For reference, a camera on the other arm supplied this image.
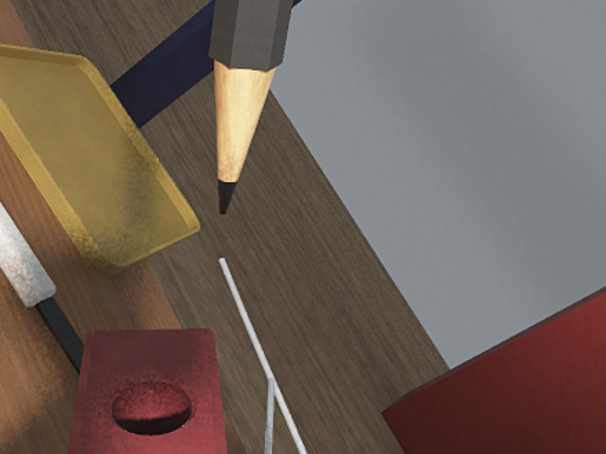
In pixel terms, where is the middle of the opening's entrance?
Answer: (151, 402)

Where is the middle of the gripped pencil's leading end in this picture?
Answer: (222, 213)

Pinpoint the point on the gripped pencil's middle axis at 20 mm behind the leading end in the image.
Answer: (240, 91)

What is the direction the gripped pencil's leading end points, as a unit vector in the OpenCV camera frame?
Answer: [-0.10, 0.89, 0.45]

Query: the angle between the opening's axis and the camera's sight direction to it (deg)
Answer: 50

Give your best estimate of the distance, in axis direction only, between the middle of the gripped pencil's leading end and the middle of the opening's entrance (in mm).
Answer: 29.2

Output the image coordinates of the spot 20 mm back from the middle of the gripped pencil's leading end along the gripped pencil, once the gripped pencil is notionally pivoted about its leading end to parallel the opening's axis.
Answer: (224, 89)

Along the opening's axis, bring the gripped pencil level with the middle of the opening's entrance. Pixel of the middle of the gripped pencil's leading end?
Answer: (220, 365)

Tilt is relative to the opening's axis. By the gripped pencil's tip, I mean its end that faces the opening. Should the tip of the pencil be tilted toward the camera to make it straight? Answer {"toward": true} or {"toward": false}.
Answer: {"toward": true}

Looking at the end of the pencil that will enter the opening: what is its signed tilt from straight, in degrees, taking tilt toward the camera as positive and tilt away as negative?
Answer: -2°

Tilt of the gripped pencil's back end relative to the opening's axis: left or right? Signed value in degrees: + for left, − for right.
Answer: -7

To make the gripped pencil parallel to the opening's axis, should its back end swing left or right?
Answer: Left

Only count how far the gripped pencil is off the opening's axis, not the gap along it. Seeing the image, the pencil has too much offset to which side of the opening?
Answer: The right

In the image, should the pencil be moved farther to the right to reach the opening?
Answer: No

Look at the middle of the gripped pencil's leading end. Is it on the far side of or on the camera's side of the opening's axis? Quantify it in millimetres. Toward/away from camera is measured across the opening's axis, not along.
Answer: 9.4 mm to the far side

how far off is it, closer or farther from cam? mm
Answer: farther, 9.4 mm
